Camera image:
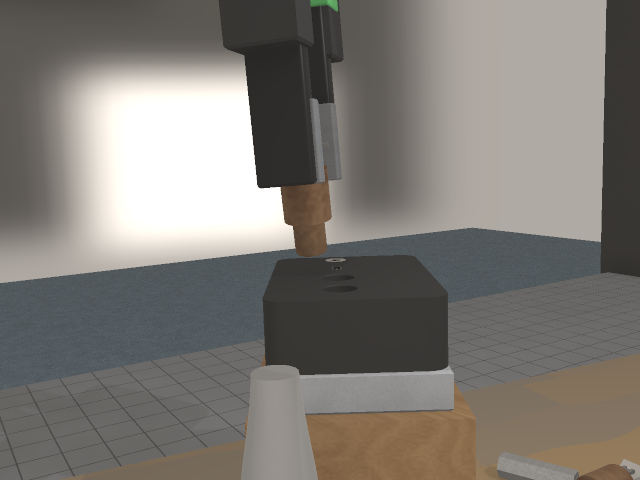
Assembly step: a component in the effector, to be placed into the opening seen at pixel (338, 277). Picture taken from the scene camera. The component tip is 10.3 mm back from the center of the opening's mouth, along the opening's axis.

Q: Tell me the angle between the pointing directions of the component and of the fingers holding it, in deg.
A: 12.6 deg
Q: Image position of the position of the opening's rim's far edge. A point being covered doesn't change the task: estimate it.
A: (337, 274)
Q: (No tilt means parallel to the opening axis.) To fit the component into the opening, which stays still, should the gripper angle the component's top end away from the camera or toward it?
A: Angle the top end 11.7 degrees away from the camera.
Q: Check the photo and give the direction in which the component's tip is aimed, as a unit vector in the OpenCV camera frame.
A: [0.10, 0.94, 0.32]
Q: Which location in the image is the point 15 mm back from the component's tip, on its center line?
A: (307, 216)
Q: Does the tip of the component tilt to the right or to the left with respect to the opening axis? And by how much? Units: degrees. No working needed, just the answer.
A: right, 3.8 deg
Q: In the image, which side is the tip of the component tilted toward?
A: Right
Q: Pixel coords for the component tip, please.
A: (311, 251)
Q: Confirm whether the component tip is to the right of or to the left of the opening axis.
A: left
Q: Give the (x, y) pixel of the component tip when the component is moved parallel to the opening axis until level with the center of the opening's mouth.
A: (312, 276)
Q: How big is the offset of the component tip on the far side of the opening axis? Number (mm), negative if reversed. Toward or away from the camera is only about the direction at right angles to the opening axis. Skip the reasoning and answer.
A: 4.5
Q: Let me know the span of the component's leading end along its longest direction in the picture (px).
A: 30 px
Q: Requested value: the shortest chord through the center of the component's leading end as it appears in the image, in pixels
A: 10 px
